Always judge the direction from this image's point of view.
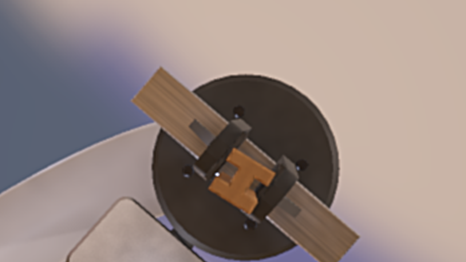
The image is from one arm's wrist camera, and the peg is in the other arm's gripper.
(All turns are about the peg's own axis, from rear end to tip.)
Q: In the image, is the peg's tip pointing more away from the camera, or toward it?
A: Toward

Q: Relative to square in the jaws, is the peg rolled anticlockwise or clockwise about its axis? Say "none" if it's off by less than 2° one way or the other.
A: Anticlockwise
